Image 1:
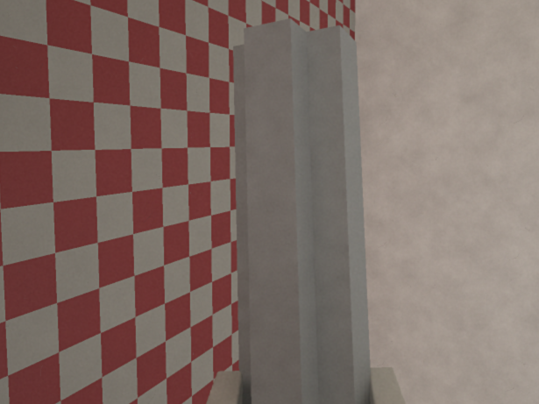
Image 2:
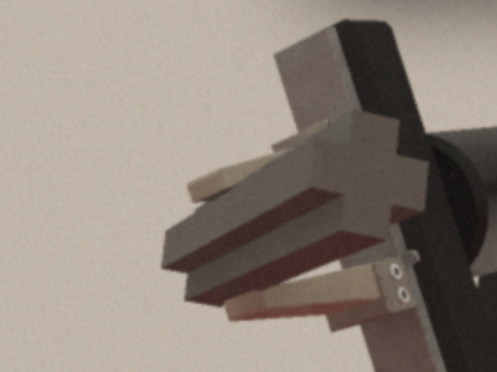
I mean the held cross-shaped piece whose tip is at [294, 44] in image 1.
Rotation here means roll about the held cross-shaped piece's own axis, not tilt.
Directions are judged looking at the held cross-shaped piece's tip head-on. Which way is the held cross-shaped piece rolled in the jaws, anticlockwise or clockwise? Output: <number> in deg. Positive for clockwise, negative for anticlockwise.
25

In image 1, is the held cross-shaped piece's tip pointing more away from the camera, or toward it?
away
